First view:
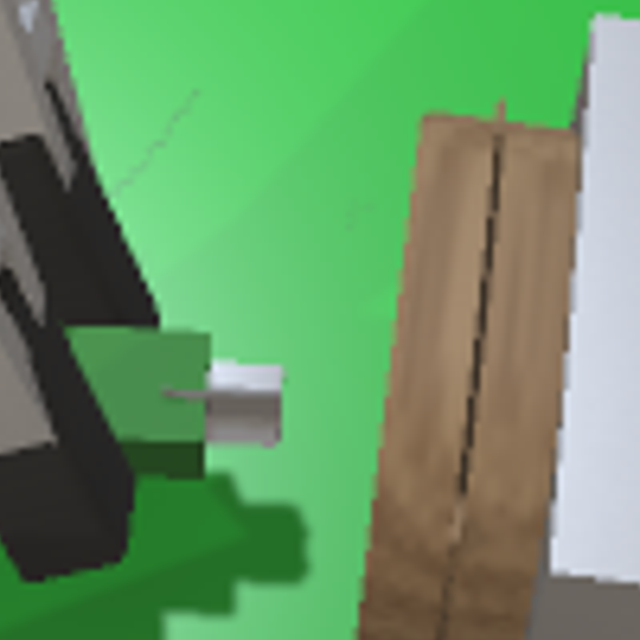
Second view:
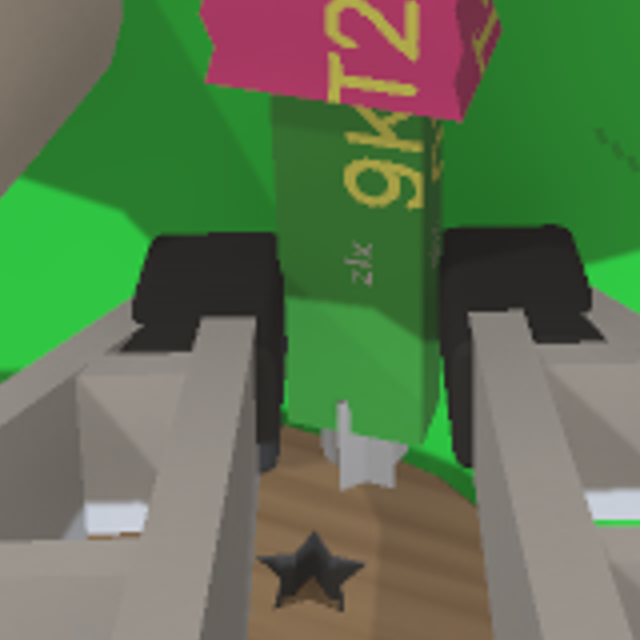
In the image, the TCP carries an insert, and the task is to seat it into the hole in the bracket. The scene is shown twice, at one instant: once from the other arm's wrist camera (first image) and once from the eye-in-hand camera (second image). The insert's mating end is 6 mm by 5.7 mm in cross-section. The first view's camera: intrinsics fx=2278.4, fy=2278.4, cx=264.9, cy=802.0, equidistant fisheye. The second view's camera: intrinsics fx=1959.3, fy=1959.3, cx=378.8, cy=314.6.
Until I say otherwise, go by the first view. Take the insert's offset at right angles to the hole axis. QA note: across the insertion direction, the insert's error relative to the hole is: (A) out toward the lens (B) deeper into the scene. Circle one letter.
B
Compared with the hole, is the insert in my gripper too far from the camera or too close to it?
It's too far from the camera.
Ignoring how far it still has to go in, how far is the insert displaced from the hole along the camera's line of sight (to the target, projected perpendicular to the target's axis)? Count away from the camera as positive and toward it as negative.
+5.3 mm
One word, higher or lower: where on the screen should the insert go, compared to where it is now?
higher
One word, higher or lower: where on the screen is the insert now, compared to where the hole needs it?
lower
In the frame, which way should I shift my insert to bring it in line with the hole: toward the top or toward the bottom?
top
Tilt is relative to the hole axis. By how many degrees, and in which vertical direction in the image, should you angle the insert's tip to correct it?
4° down
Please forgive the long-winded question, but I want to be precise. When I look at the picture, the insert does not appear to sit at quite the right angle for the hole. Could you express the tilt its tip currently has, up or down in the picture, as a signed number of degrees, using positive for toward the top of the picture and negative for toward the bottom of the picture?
+4°
